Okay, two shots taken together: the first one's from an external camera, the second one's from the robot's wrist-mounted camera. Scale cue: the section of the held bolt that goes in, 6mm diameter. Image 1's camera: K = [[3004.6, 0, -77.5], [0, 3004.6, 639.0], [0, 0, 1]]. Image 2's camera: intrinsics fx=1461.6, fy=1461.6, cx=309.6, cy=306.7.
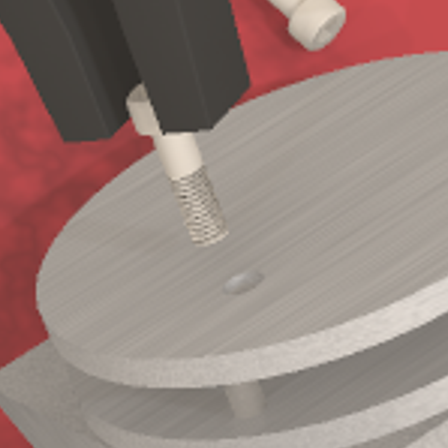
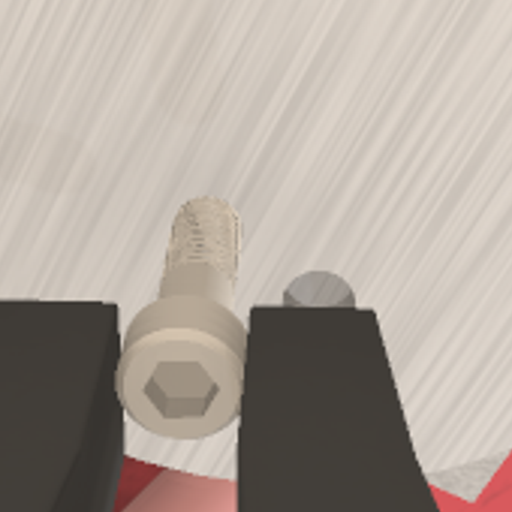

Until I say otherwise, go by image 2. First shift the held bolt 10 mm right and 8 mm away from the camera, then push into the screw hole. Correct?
Yes. It's already straight, so go ahead.
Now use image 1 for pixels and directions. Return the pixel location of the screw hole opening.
(243, 283)
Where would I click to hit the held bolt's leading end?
(211, 236)
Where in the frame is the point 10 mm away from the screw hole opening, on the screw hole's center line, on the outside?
(221, 225)
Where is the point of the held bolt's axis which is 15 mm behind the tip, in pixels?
(178, 150)
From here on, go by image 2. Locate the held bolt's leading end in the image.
(207, 226)
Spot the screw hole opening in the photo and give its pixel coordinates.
(318, 303)
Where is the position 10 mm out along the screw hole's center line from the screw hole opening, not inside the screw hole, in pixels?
(317, 361)
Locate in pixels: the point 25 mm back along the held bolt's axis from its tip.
(181, 384)
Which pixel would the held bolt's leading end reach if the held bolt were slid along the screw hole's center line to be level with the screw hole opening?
(210, 210)
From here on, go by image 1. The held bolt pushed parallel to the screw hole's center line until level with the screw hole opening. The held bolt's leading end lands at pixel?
(217, 253)
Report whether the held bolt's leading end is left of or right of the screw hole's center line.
left
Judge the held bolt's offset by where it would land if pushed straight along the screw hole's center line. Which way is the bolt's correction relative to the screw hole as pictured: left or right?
Right
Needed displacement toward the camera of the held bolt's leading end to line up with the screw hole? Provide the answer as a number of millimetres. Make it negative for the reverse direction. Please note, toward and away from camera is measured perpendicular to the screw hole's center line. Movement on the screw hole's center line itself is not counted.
13
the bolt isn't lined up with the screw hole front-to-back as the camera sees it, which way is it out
back, away from the camera
